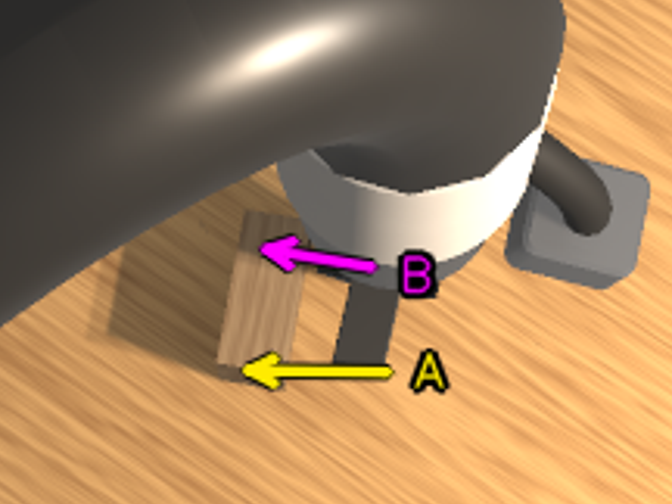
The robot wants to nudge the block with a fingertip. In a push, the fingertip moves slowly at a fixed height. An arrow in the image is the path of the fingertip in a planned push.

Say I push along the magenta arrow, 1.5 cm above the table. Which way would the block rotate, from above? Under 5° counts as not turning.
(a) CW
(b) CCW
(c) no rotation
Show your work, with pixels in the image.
The push goes from (371, 267) to (266, 249).
In the image, it goes mostly left.
The center of mass is at (264, 301).
The push's line passes above the center of mass.
Pushing left, above the center of mass, turns it counterclockwise.
Answer: b
